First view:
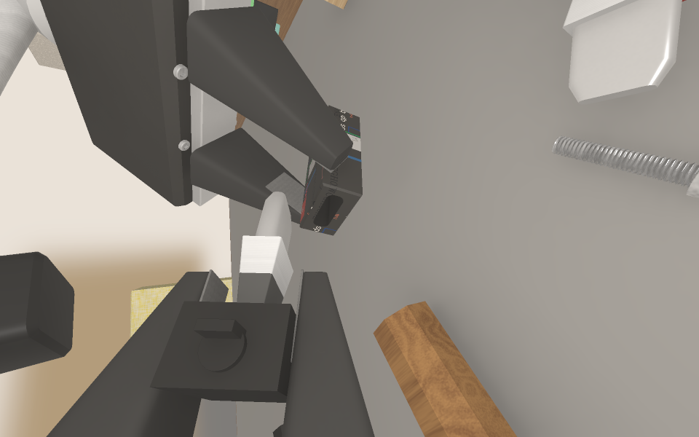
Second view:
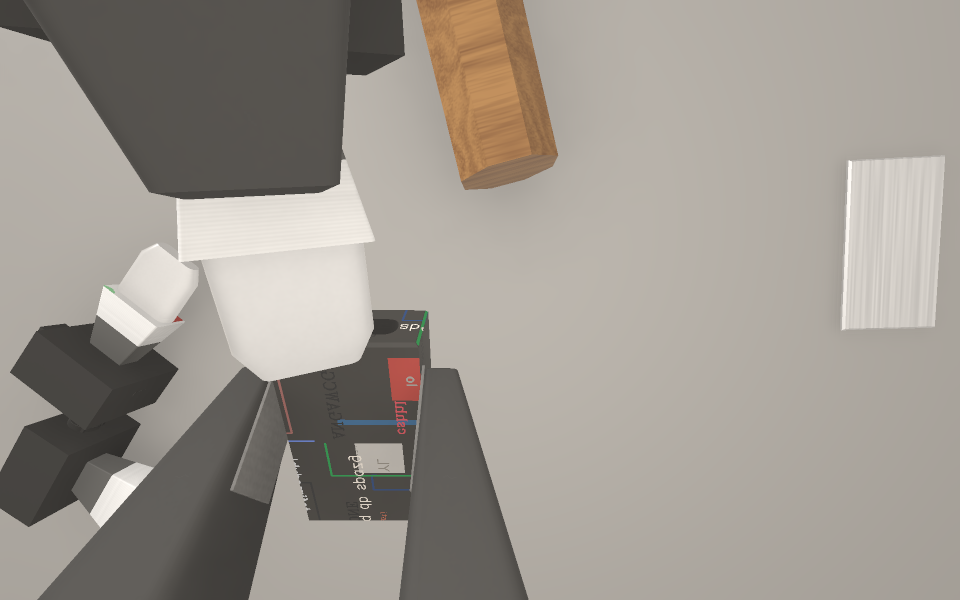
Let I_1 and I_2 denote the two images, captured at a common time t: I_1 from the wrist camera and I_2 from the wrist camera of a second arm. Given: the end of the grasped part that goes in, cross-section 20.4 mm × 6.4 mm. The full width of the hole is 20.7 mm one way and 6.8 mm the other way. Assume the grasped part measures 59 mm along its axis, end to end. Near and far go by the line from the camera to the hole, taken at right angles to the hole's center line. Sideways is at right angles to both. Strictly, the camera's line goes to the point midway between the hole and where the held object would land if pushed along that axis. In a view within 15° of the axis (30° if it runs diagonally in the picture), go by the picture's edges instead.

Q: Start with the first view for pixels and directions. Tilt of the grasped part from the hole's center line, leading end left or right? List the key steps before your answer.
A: Leading end at x=281, y=205
50 mm back along its center line: x=247, y=353
If it were straight, that would be at x=253, y=354
The difference has a component of 5.6 px left
At about 4.01 px/mm, that's 5.6 / 4.01 = 1.4 mm
Its rear end leans asin(1.4 / 50) = 2° that way, so its leading end points right
Answer: Right
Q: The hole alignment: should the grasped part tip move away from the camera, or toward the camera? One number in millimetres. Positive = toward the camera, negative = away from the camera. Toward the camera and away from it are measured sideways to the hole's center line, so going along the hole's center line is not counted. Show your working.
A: The first view: leading end at x=281, y=205, hole at x=327, y=212
The second view: leading end at x=313, y=363, hole at x=348, y=326
Let g be the gap along the axis, d the offset away from the first view's camera, and s the offset to the right in the first view
s ≈ -17.4 mm
In the first view it looks -1.3 mm out along the axis: 0.78 g + 0.62 d + 0.06 s = -1.3
In the second view it looks -6.2 mm across the axis (right is positive): 0.99 d + 0.15 s = -6.2
Solving: g = 2.6 mm, d = -3.6 mm
Answer: -3.6
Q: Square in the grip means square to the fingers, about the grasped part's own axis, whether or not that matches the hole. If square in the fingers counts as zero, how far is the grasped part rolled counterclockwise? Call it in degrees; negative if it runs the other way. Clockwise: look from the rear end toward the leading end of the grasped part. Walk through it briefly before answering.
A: Across its leading end, its midline runs from x=275, y=205 to x=288, y=205
Square in the fingers, that would run from x=275, y=205 to x=288, y=205
So it's rolled about 0°
Answer: 0
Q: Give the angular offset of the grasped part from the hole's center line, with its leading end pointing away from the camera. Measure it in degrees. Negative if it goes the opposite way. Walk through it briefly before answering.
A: Leading end at x=281, y=205
50 mm back along its center line: x=247, y=353
If it were straight, that would be at x=253, y=354
The difference has a component of 0.1 px toward the camera
At about 0.86 px/mm, that's 0.1 / 0.86 = 0.1 mm
Its rear end leans asin(0.1 / 50) = 0° that way
Answer: 0
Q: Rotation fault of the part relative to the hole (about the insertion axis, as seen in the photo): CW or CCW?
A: CCW
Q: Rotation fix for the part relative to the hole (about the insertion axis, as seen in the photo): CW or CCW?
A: CW
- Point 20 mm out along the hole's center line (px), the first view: x=324, y=256
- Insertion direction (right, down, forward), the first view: [0.00, -0.80, 0.60]
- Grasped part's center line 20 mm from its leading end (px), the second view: x=287, y=245
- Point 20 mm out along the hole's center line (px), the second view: x=334, y=231
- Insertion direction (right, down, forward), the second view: [-0.01, 0.91, 0.41]
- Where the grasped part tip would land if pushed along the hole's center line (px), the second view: x=315, y=377
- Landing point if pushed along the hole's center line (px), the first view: x=282, y=200
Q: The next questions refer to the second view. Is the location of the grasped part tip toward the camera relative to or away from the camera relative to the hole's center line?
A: Toward
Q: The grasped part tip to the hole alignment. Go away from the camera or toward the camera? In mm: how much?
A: Away, 16.3 mm
